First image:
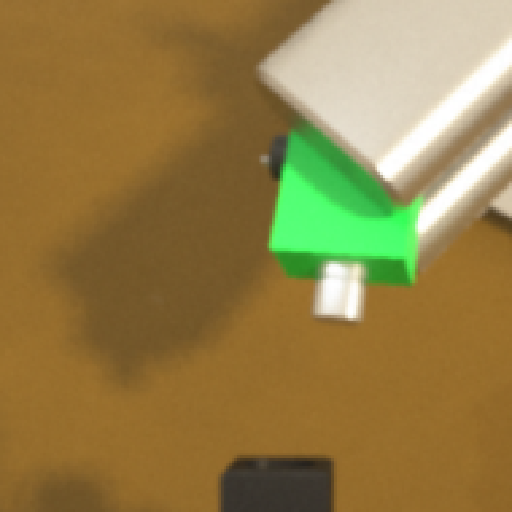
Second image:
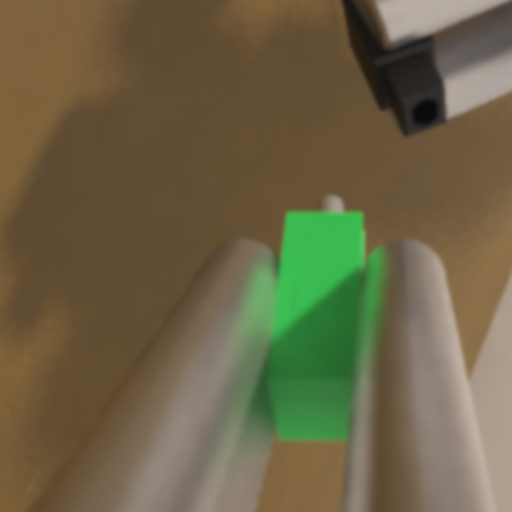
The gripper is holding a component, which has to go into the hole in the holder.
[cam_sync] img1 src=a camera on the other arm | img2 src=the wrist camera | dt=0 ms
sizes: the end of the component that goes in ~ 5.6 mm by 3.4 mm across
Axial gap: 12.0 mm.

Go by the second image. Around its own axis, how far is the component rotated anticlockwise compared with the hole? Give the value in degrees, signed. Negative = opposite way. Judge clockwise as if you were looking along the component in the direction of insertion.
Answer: -6.7
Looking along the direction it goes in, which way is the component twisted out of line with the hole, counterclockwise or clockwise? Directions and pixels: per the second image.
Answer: It's twisted 6.7° clockwise out of line.
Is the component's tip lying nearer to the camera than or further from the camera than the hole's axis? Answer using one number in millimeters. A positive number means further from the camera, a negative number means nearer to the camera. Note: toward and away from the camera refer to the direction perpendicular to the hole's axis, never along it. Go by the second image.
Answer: -6.1
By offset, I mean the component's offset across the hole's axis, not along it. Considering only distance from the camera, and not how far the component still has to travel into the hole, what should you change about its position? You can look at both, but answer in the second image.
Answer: Move it farther from the camera
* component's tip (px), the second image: x=330, y=207
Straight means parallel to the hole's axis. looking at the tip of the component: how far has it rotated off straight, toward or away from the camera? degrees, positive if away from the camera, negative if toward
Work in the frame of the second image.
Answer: +9.1°
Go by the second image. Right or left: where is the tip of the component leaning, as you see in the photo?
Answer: right
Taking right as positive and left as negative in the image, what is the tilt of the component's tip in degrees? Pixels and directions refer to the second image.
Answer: 18.5°
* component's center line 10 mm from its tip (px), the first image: x=348, y=235
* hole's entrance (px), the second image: x=425, y=113
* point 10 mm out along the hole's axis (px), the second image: x=452, y=164
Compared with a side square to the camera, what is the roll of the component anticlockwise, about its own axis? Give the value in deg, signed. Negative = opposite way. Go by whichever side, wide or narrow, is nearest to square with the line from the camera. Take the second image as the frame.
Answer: +5.0
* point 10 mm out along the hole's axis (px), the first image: x=280, y=351
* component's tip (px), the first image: x=335, y=320
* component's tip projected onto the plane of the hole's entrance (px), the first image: x=335, y=432
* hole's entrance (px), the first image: x=279, y=463
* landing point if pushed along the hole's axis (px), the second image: x=305, y=139
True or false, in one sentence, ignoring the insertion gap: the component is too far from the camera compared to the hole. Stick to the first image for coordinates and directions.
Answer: True, it is too far from the camera.
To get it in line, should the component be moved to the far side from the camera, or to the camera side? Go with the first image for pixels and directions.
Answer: To the camera side, 17.7 mm.
